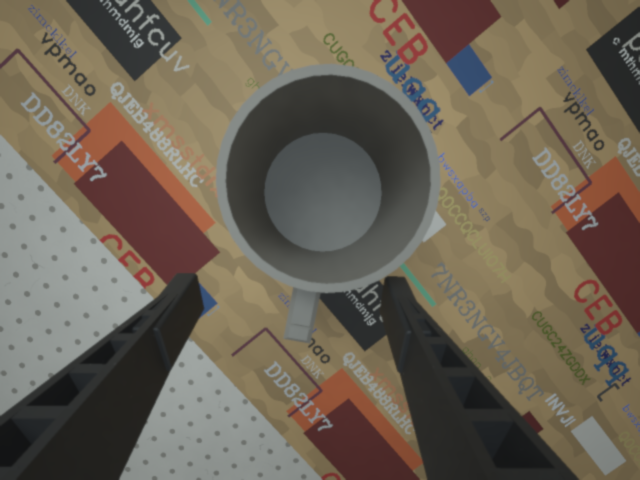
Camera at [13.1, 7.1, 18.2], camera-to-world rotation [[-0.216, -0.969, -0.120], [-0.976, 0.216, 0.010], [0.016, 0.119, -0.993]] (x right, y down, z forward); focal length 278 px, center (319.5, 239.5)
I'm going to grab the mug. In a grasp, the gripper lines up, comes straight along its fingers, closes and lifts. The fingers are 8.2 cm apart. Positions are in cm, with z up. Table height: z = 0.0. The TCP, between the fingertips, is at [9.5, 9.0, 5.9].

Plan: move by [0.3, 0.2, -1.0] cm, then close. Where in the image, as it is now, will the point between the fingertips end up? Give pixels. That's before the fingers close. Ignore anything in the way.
[287, 281]

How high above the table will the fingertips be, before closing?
4.8 cm

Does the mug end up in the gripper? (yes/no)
yes

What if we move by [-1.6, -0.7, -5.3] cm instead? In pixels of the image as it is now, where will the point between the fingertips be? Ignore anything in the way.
[314, 289]

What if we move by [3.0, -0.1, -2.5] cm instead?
[285, 224]
